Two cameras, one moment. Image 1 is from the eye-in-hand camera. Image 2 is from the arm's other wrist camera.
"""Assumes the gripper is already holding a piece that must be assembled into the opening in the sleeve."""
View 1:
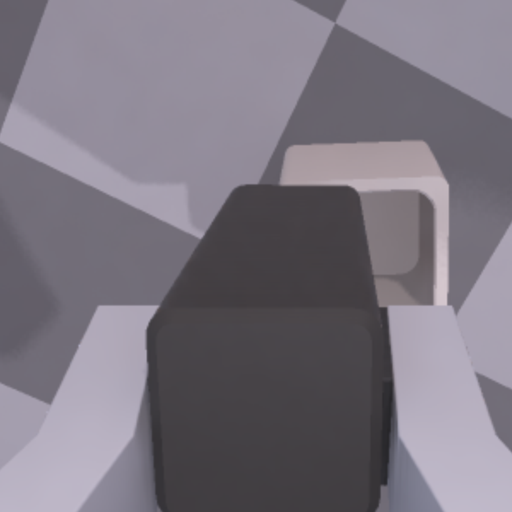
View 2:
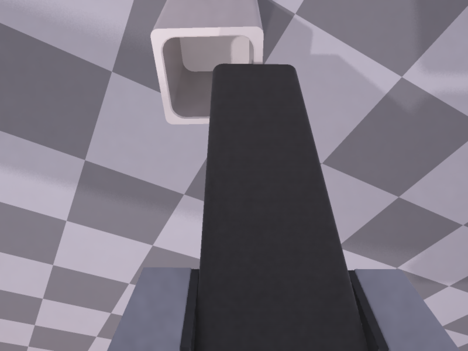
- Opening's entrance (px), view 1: (364, 262)
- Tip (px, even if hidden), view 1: (295, 249)
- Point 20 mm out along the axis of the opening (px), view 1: (368, 297)
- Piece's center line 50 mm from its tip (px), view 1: (282, 326)
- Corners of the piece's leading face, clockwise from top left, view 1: (235, 190), (353, 190), (352, 305), (238, 305)
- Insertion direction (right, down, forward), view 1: [0.00, -0.42, 0.91]
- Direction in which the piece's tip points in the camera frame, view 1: [0.01, -0.35, 0.94]
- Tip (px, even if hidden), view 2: (252, 97)
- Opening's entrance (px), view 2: (210, 80)
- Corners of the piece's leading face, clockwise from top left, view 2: (216, 65), (292, 66), (283, 125), (218, 125)
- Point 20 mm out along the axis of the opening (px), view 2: (206, 117)
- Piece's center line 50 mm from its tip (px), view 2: (264, 243)
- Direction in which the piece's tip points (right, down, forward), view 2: [-0.01, -0.72, 0.69]
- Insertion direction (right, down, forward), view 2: [0.00, -0.67, 0.74]
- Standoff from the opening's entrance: 4 mm
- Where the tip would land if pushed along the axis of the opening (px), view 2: (252, 91)
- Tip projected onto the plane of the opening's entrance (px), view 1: (295, 243)
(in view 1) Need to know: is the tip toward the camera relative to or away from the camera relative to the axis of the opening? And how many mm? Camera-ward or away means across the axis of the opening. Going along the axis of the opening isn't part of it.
Toward, 4 mm
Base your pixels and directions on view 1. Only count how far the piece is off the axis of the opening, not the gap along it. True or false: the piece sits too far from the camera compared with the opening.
False
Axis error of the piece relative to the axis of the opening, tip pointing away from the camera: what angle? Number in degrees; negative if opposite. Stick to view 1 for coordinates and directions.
+4
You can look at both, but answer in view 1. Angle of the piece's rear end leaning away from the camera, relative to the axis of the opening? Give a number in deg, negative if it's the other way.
-4
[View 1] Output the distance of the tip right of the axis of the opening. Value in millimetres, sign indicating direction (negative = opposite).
-13
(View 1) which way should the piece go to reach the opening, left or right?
right
